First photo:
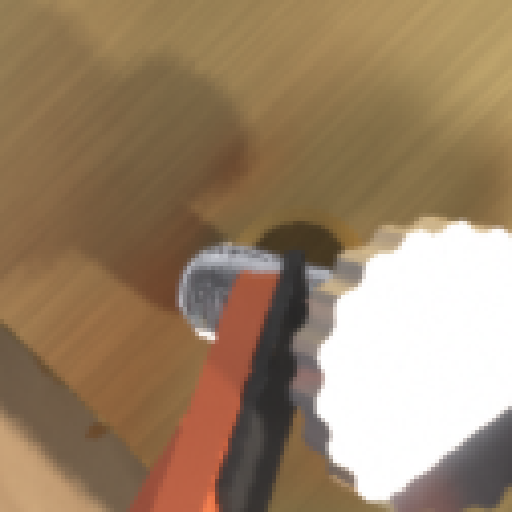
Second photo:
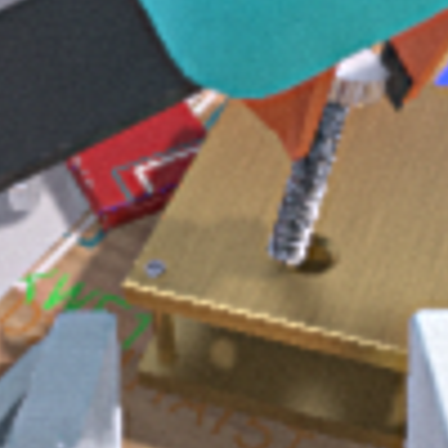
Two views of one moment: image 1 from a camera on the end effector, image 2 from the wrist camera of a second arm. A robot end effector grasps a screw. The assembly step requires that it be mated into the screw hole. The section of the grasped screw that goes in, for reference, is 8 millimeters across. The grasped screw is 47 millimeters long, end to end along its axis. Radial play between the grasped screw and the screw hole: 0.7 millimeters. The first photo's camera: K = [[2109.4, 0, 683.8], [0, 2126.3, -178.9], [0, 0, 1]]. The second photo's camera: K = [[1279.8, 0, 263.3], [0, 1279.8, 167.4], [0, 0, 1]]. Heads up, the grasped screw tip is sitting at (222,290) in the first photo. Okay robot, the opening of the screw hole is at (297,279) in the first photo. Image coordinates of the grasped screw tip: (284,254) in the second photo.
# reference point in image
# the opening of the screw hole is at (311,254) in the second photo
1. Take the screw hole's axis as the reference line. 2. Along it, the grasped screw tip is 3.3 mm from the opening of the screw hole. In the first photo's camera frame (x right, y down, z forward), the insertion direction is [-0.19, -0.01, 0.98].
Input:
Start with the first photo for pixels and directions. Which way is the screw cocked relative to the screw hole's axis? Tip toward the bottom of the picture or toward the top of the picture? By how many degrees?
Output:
down, 5°
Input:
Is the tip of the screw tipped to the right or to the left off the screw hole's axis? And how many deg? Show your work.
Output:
Tip at (222,290)
30 mm back along its center line: (356,337)
If it were straight, that would be at (209,384)
The difference has a component of 146.8 px to the right
At about 14.07 px/mm, that's 146.8 / 14.07 = 10.4 mm
Its tail end leans asin(10.4 / 30) = 20° that way, so its tip points to the left
=> left, 20°
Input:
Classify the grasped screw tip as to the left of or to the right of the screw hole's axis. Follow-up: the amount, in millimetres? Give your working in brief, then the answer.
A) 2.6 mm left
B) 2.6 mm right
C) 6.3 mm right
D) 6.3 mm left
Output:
Tip at (222,290), screw hole at (297,279)
Gap along the axis ≈ 3.3 mm
Pushed straight in, it lands at (223,281)
Its miss has a component of 74.1 px to the left
Scale that way ≈ 11.69 px/mm
Offset = 74.1 / 11.69 = 6.3 mm
=> D
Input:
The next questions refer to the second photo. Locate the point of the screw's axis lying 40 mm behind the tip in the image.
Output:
(334,90)
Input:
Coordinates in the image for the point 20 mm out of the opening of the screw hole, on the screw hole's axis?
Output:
(309,187)
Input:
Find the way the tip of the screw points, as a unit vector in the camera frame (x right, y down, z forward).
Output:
[-0.24, 0.85, 0.47]
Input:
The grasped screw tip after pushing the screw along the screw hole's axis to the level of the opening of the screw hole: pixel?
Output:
(285,264)
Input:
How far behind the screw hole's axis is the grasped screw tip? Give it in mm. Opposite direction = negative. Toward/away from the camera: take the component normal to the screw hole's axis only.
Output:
-2.8
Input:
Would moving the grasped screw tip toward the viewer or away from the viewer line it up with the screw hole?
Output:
away
